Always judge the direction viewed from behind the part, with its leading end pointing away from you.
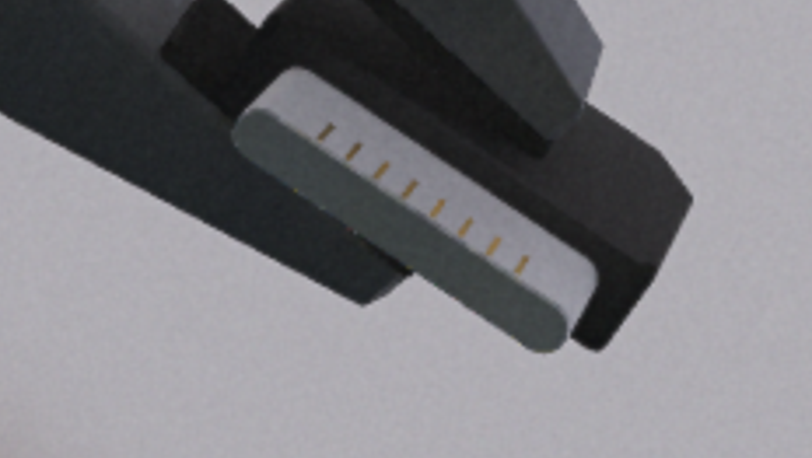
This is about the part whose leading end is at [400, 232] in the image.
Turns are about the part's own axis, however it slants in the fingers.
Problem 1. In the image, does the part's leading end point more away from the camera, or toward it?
Toward
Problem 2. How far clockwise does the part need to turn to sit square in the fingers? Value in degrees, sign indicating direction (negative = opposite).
-12
